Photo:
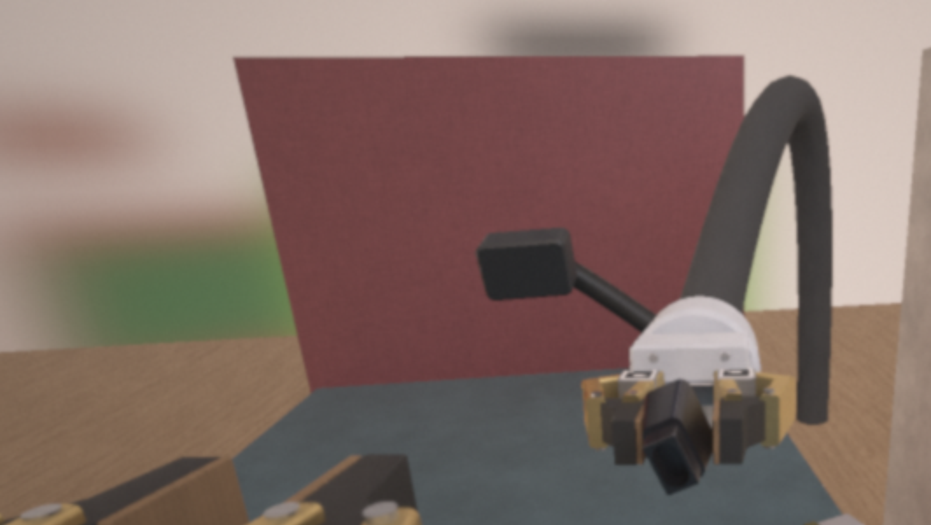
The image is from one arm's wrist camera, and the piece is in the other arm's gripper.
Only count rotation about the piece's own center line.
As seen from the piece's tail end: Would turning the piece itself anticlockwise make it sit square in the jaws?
yes
